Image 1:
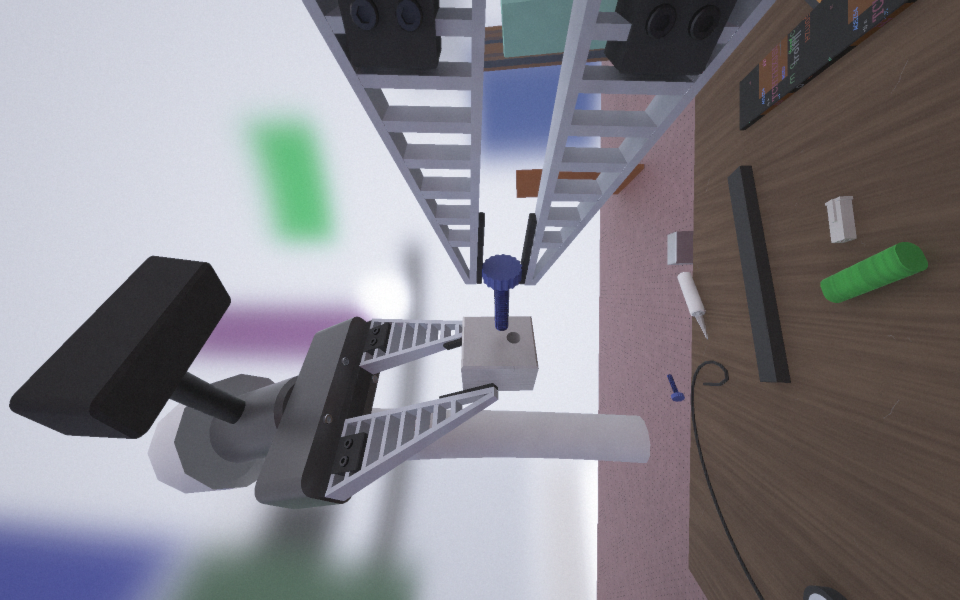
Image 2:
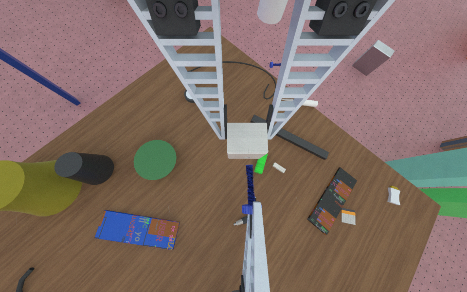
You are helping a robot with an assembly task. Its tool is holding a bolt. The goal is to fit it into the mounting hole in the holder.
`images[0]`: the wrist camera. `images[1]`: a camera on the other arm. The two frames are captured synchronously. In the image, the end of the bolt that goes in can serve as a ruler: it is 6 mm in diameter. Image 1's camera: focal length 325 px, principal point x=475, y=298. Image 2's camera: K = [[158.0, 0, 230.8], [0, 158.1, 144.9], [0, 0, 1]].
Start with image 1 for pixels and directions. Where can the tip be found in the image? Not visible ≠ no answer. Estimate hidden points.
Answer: x=501, y=326
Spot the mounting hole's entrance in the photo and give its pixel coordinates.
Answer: x=513, y=337
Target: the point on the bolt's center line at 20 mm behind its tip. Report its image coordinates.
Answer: x=501, y=294
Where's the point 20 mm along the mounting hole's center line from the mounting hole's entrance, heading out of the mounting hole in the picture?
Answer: x=517, y=309
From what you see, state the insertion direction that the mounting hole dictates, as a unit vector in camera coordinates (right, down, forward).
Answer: [0.01, 0.65, 0.76]
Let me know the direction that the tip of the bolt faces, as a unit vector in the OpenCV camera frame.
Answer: [0.06, 0.68, 0.73]
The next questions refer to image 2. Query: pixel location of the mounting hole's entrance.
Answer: x=246, y=157
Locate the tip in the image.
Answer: x=249, y=165
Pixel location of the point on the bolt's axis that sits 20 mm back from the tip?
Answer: x=250, y=192
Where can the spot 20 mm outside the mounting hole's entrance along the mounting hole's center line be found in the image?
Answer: x=246, y=182
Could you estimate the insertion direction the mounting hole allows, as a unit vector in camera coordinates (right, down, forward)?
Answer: [0.00, -0.98, 0.20]
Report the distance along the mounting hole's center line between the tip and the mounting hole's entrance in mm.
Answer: 6.4 mm
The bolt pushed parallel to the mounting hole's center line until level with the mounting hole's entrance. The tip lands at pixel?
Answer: x=249, y=156
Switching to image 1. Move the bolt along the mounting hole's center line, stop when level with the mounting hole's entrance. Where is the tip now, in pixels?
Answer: x=500, y=334
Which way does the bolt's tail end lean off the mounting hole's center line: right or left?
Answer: Left
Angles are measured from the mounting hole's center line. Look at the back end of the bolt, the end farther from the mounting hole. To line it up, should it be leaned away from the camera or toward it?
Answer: Toward it
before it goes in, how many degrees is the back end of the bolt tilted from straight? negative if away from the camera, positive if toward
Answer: -2°
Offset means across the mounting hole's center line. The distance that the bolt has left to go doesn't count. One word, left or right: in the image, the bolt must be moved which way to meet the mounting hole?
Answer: right
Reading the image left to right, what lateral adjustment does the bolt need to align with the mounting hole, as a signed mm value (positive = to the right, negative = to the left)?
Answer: +5.7 mm
